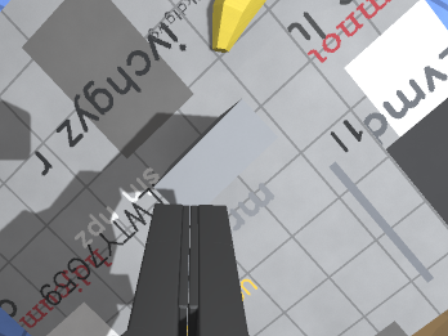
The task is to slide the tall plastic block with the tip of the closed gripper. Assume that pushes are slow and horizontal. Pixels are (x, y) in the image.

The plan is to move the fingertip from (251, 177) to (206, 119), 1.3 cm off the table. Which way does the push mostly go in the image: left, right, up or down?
up

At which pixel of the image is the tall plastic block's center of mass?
(207, 155)

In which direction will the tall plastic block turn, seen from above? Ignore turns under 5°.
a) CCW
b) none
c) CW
a
